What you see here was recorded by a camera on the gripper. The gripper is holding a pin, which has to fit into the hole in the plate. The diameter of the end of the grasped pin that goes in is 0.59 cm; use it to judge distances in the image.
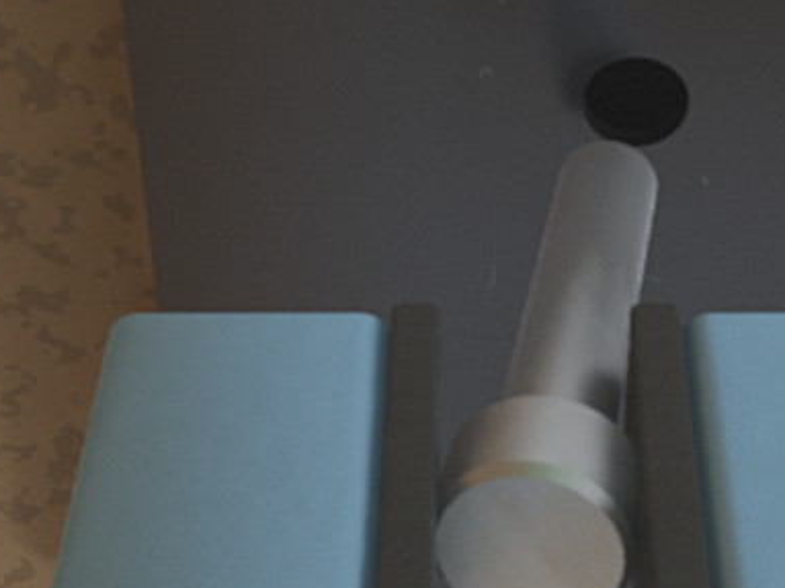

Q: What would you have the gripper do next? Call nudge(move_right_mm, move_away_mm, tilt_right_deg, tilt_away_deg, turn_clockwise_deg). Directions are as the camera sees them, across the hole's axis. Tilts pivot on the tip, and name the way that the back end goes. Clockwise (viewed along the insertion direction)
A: nudge(1.9, -2.1, 7, 6, 0)

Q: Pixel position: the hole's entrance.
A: (635, 102)

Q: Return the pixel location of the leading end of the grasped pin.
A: (607, 184)

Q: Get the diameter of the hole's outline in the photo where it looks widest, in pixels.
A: 107 px

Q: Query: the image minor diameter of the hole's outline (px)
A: 89 px

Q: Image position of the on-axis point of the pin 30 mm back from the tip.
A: (542, 489)

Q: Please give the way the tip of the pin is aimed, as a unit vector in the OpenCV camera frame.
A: [0.15, -0.48, 0.86]

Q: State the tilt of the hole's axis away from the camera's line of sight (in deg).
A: 33°

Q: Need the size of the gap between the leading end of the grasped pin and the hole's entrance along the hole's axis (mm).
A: 5.5 mm

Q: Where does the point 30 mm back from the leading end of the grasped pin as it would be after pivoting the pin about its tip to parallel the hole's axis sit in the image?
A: (619, 544)

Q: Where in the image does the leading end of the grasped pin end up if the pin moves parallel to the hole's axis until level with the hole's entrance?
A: (606, 133)
